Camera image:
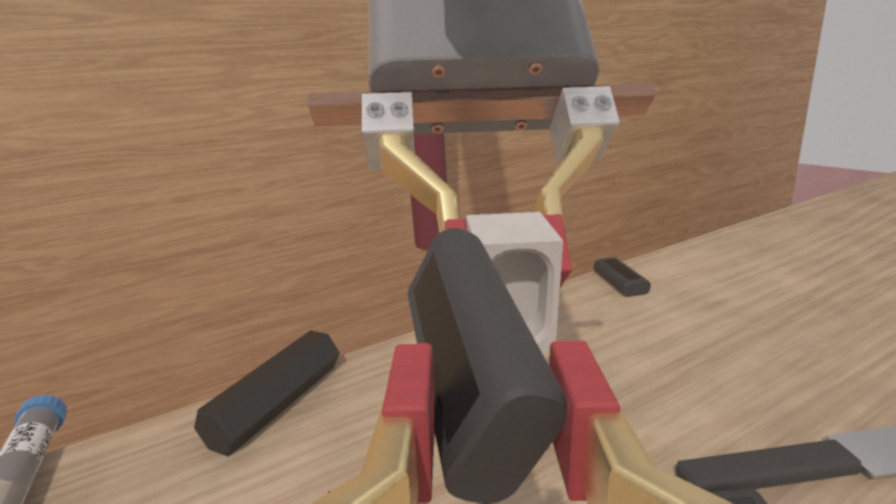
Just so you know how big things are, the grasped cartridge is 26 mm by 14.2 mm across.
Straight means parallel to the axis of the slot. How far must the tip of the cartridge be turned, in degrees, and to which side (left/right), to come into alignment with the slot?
4 degrees, right
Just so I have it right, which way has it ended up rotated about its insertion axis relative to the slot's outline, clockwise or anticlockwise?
Clockwise
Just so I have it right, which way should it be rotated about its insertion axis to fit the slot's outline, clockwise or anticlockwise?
Anticlockwise
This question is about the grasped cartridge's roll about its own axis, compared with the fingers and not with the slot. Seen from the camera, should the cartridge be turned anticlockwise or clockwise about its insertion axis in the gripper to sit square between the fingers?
Anticlockwise
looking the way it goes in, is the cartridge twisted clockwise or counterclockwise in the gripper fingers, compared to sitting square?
clockwise
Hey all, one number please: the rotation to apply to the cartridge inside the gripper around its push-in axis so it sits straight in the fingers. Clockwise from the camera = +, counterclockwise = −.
-28°
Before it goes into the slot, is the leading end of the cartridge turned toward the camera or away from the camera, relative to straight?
toward
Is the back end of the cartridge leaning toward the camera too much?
No
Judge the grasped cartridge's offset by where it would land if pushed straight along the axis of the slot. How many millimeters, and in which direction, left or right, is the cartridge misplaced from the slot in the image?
16.7 mm, left
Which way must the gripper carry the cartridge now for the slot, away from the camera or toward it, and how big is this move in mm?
Away from the camera, 16.2 mm.
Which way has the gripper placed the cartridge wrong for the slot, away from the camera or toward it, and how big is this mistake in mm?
Toward the camera, 16.2 mm.
